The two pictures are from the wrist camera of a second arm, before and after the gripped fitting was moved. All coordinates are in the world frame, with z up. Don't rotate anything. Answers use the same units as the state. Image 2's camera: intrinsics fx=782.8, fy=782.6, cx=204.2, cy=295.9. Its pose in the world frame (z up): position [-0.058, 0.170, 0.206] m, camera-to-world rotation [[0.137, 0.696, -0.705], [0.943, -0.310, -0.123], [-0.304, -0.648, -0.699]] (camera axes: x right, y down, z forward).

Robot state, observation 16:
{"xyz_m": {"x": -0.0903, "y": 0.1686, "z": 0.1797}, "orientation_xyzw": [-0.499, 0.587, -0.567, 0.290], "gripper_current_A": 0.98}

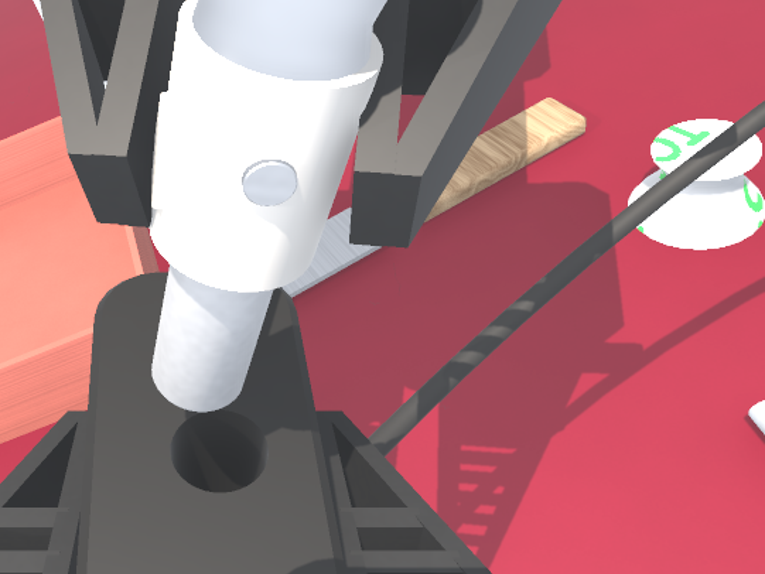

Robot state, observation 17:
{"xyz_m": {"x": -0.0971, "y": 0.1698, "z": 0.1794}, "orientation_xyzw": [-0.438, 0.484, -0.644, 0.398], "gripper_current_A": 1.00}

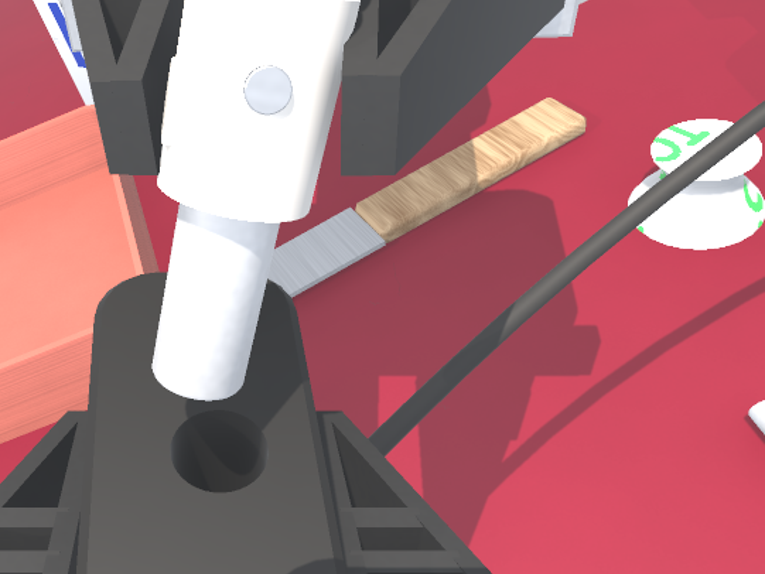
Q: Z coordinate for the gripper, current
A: 0.1794

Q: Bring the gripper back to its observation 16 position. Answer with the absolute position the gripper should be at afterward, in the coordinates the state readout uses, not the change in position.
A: {"x": -0.0903, "y": 0.1686, "z": 0.1797}

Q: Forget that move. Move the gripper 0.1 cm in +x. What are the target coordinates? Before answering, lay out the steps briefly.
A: Now at {"x": -0.0971, "y": 0.1698, "z": 0.1794}
Move by {"x": 0.0010, "y": 0.0000, "z": 0.0000}
x: -0.0971 + 0.0010 = -0.0961
y: 0.1698 + 0.0000 = 0.1698
z: 0.1794 + 0.0000 = 0.1794
So: {"x": -0.0961, "y": 0.1698, "z": 0.1794}
